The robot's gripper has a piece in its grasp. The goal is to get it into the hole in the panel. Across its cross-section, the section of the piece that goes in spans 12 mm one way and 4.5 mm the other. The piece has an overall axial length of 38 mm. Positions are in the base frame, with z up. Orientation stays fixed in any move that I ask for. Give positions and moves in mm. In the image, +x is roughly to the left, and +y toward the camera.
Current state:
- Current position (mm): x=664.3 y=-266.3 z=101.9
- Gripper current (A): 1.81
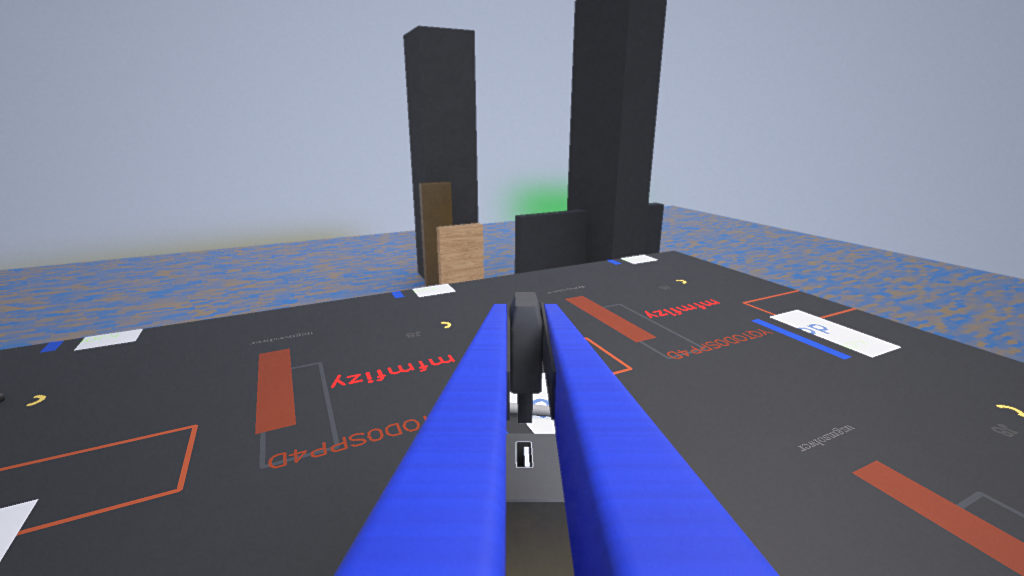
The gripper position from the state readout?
x=664.3 y=-266.3 z=101.9
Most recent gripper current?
1.81 A
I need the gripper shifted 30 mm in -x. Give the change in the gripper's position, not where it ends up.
x=-30.0 y=0.0 z=0.0
